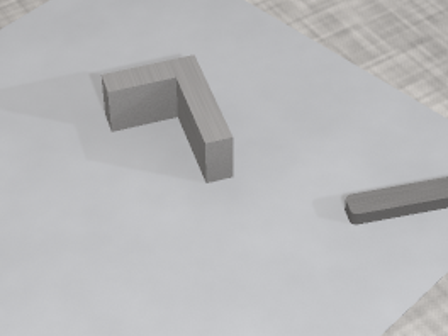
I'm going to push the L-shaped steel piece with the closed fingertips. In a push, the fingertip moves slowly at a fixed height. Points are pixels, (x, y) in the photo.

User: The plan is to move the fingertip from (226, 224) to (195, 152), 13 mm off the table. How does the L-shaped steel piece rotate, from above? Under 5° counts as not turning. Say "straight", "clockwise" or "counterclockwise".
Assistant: straight
